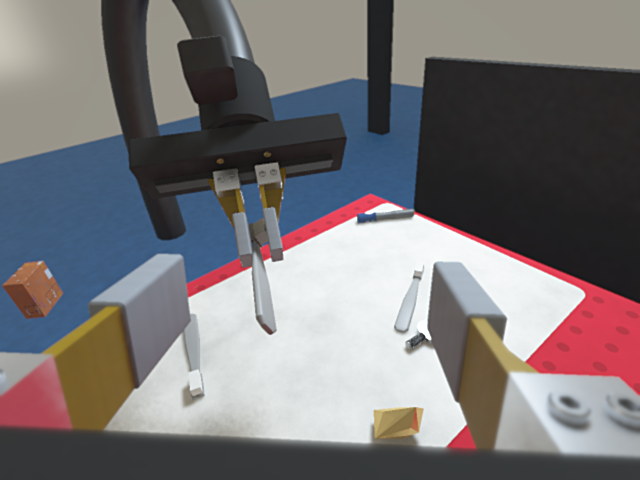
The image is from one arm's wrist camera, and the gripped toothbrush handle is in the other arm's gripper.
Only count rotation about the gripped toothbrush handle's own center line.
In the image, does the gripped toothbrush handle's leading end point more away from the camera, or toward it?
toward
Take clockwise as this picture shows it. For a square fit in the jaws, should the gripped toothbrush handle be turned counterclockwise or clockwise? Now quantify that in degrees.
25 degrees clockwise
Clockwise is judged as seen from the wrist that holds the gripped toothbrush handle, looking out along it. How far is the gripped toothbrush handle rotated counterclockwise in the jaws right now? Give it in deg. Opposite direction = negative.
-25
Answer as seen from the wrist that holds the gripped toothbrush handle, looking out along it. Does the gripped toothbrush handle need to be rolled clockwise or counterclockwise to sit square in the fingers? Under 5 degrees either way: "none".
counterclockwise
